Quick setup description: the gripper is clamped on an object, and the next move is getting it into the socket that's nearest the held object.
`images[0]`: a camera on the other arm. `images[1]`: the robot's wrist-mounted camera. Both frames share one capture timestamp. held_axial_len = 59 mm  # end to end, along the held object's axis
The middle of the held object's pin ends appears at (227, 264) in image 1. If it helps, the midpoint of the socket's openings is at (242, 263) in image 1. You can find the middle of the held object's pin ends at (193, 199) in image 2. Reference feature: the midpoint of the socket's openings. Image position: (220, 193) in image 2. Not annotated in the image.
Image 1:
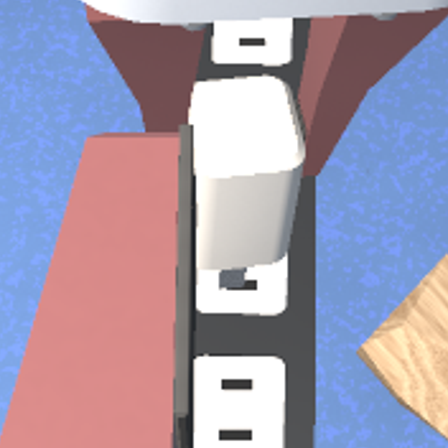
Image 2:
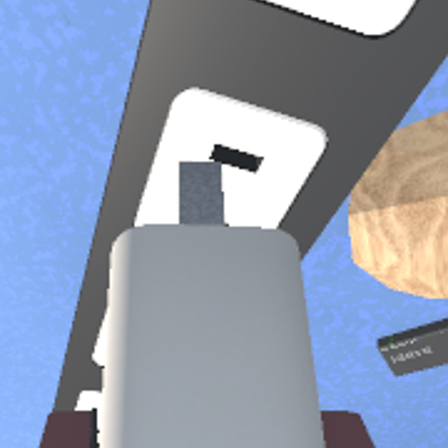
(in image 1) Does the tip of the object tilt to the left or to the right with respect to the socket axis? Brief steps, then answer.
Tip at (227, 264)
50 mm back along its center line: (239, 145)
If it were straight, that would be at (216, 144)
The difference has a component of 23.1 px to the right
At about 4.59 px/mm, that's 23.1 / 4.59 = 5.0 mm
Its rear end leans asin(5.0 / 50) = 6° that way, so its tip points to the left
So: left
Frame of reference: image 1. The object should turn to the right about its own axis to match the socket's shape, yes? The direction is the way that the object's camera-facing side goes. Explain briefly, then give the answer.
Across its tip, its midline runs from (214, 265) to (239, 263)
Matched to the socket, that would run from (214, 263) to (239, 265)
So it's rolled about 12° to the right
So: no
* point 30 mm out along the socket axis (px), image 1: (238, 196)
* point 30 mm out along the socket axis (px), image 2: (207, 345)
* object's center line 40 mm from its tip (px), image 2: (199, 422)
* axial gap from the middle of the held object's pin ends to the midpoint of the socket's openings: 1.5 mm
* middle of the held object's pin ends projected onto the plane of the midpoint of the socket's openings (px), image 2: (194, 193)
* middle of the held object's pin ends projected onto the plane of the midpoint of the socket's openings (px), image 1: (227, 267)
